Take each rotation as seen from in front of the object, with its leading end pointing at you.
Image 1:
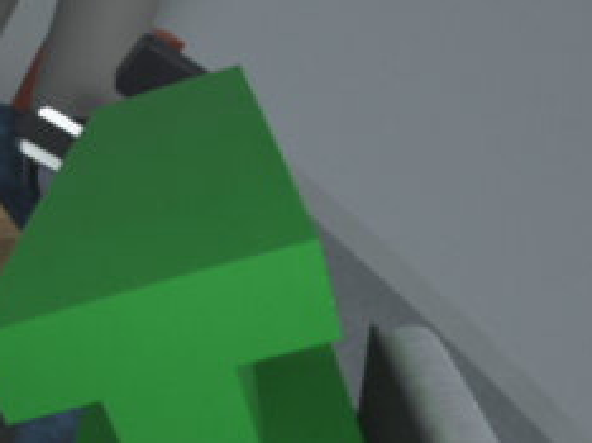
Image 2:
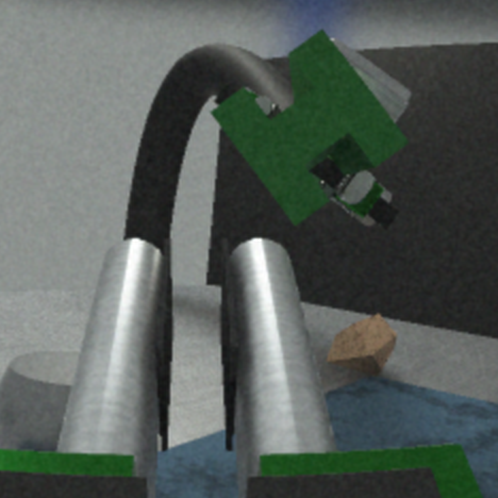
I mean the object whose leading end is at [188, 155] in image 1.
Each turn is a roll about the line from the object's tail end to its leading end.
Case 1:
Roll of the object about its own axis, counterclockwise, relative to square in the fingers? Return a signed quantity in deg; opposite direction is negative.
-17
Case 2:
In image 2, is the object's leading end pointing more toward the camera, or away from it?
toward
